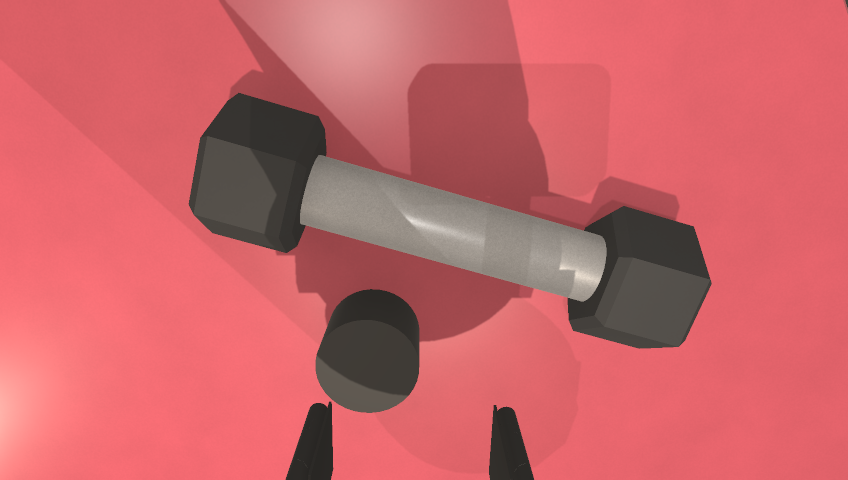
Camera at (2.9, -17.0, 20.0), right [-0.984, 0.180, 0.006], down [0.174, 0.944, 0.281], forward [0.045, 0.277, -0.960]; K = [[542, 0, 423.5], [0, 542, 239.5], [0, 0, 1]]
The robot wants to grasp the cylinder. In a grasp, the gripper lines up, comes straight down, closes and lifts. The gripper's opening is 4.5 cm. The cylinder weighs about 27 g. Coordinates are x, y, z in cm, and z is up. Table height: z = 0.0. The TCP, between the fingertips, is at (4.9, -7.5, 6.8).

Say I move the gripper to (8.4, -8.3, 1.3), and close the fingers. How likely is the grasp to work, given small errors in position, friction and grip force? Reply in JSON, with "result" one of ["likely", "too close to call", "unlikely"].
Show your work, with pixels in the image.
Open fingertips: (262, 339) and (380, 342)
Their height above the table: 1.3 cm
Way in: a finger hits the cylinder at (379, 333).
Answer: {"result": "unlikely"}

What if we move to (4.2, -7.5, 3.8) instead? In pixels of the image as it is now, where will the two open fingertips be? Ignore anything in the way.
(367, 376) and (501, 379)

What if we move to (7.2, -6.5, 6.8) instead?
(263, 476) and (418, 479)

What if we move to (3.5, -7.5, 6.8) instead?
(383, 428) and (542, 431)

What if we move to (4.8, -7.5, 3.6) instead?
(351, 375) and (482, 377)
